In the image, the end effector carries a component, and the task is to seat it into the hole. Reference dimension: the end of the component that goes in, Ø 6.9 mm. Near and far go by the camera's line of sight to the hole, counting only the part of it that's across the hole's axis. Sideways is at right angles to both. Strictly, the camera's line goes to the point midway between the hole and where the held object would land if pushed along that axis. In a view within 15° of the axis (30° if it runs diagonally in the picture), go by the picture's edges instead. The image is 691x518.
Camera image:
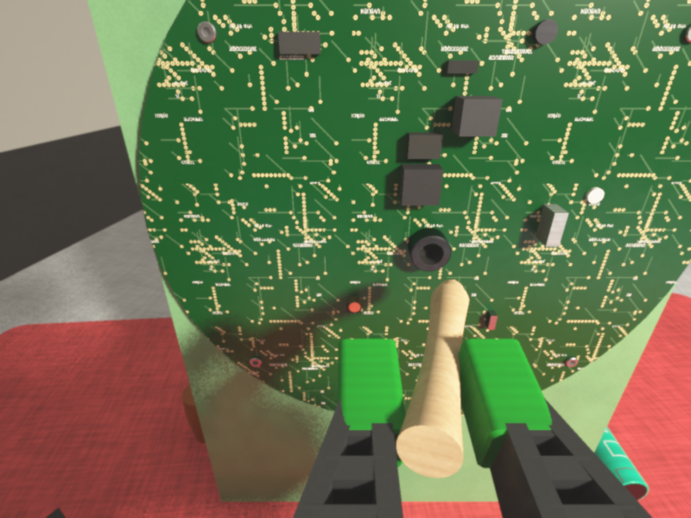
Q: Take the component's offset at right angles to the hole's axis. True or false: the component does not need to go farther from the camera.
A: True
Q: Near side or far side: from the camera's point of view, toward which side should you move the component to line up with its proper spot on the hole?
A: Near side
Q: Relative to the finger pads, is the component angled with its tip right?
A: yes
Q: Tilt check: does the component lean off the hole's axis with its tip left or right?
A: right
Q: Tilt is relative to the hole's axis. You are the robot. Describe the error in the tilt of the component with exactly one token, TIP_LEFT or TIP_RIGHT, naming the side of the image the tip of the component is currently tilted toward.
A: TIP_RIGHT
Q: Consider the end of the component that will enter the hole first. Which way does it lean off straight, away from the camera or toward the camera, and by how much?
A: Away from the camera, 14°
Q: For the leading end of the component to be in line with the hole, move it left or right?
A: left
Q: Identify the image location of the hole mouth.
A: (431, 254)
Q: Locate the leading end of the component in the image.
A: (450, 291)
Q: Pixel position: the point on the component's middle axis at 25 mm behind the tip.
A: (444, 340)
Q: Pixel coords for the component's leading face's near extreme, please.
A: (446, 279)
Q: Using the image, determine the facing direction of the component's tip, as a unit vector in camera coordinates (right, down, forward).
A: [0.30, -0.34, 0.89]
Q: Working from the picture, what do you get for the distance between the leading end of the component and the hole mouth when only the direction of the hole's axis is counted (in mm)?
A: 15 mm
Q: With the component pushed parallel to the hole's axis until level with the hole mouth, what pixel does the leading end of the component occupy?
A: (438, 263)
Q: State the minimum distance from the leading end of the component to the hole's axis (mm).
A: 4 mm
